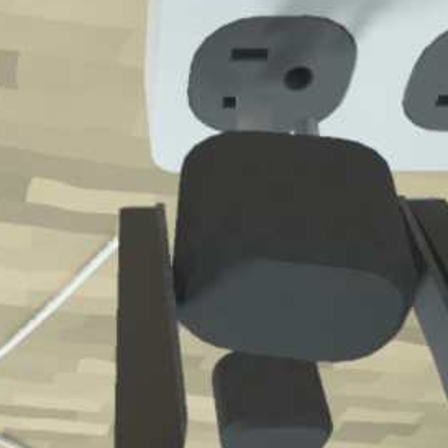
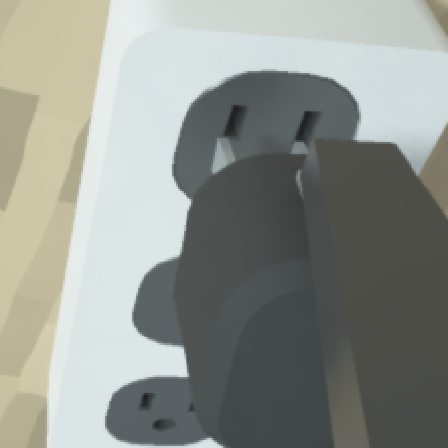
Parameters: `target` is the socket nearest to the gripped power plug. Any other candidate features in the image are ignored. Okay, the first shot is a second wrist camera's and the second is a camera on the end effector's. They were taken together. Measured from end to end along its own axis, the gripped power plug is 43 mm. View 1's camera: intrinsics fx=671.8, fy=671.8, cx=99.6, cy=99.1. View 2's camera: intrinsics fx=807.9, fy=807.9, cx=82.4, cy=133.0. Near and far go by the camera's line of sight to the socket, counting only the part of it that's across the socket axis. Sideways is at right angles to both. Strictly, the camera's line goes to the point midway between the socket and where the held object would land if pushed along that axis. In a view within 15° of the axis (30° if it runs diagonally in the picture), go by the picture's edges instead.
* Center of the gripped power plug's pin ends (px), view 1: (275, 122)
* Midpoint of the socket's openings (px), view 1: (270, 79)
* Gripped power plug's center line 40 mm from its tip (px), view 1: (286, 295)
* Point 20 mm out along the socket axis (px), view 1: (292, 148)
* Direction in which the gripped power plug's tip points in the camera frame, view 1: [0.15, -0.64, 0.75]
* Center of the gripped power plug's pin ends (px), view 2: (250, 179)
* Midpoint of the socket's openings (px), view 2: (263, 147)
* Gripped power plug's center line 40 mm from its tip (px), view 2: (319, 360)
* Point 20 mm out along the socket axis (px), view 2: (286, 231)
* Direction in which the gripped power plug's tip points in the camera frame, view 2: [-0.04, -0.53, 0.85]
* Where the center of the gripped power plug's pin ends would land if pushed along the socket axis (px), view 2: (242, 145)
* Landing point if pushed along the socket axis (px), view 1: (266, 93)
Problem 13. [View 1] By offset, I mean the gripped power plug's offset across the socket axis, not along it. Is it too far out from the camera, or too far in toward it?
Too far out from the camera, 3.6 mm.
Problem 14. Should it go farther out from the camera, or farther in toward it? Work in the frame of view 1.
Farther in toward the camera, 3.6 mm.
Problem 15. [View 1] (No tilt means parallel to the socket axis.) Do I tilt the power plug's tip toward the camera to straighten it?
Yes.
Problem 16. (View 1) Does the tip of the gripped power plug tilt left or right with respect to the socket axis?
Right
